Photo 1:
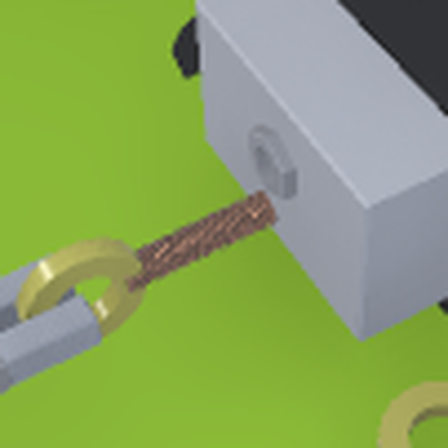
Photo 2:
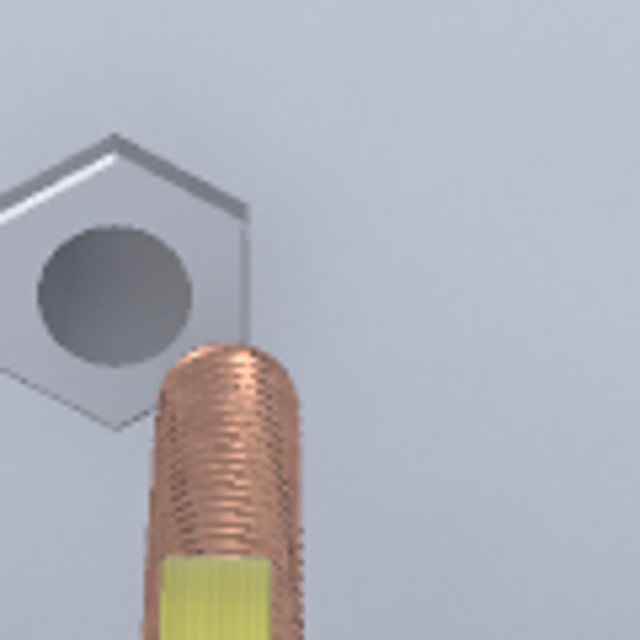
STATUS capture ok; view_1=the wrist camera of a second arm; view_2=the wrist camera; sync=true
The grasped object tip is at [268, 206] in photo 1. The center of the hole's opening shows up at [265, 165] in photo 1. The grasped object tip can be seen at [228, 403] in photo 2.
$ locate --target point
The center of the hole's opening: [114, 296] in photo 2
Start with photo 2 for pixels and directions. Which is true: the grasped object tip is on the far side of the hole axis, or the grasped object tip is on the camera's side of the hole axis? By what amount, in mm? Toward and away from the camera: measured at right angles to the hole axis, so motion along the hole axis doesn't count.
5 mm to the far side
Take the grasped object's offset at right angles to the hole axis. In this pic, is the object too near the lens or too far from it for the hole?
Too far
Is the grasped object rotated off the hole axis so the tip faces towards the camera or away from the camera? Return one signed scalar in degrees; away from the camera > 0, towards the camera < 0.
-3
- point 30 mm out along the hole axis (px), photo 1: [135, 223]
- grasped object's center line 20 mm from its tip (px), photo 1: [182, 247]
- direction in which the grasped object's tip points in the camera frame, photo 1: [0.85, -0.43, 0.31]
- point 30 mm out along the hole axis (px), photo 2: [99, 554]
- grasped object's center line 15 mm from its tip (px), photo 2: [224, 545]
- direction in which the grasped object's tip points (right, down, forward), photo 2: [0.02, -0.36, 0.93]
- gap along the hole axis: 3 mm
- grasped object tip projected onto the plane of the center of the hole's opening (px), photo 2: [227, 379]
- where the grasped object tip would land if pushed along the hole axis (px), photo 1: [280, 200]
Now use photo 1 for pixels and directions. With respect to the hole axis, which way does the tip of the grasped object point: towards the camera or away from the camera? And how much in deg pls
3 degrees towards
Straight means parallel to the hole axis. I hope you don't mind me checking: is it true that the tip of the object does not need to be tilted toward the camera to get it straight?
Yes
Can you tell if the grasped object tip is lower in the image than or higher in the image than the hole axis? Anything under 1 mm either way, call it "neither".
lower
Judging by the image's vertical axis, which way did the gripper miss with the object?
Down
